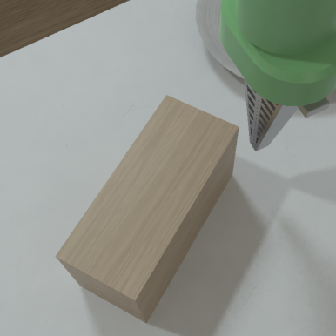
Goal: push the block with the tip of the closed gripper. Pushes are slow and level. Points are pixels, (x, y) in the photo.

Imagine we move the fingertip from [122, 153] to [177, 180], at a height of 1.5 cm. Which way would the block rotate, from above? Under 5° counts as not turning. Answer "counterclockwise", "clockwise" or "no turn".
clockwise
